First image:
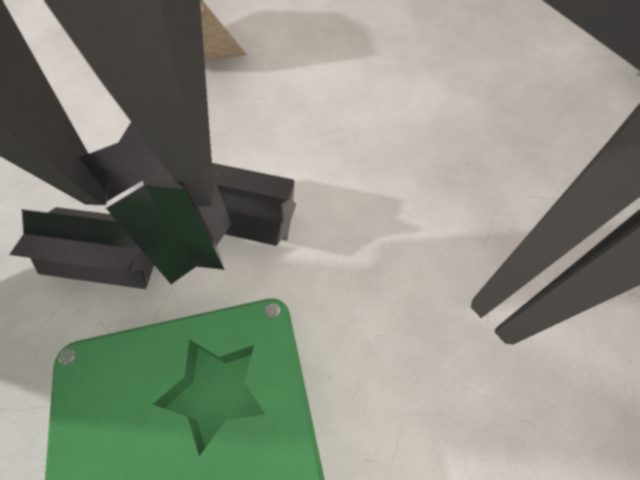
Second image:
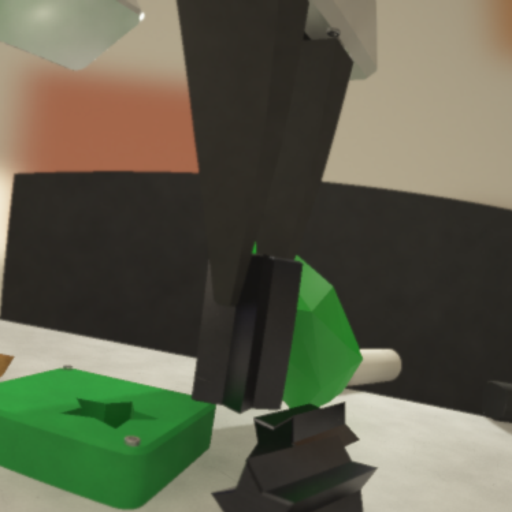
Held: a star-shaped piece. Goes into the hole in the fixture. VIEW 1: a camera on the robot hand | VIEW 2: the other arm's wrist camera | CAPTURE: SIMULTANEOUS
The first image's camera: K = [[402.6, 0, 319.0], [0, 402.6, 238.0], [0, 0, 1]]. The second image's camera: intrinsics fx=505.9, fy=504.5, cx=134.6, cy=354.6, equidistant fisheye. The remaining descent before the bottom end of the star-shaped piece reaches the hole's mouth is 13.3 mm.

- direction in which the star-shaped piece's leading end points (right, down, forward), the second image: [-0.11, 0.98, 0.18]
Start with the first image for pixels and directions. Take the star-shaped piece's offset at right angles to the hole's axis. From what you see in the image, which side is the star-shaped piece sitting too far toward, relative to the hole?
The left
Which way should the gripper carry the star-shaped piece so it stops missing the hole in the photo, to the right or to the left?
It should carry it to the right.
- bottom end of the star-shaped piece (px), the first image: (193, 246)
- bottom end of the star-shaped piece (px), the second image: (234, 402)
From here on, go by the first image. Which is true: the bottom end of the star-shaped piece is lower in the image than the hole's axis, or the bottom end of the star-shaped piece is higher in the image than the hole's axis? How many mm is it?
higher, 42.4 mm
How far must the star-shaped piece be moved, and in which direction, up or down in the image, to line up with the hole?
42.4 mm down
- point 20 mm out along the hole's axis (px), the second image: (114, 355)
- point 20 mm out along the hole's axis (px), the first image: (194, 378)
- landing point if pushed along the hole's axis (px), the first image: (203, 263)
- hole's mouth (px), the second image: (108, 411)
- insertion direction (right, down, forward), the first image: [0.00, 0.48, 0.88]
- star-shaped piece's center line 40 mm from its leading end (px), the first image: (147, 170)
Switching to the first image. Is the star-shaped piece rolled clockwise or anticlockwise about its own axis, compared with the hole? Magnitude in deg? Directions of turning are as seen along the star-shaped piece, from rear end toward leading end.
clockwise, 14°
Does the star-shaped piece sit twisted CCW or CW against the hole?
It sits twisted 14° CW.
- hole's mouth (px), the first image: (212, 389)
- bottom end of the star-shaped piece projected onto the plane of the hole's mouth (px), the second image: (227, 442)
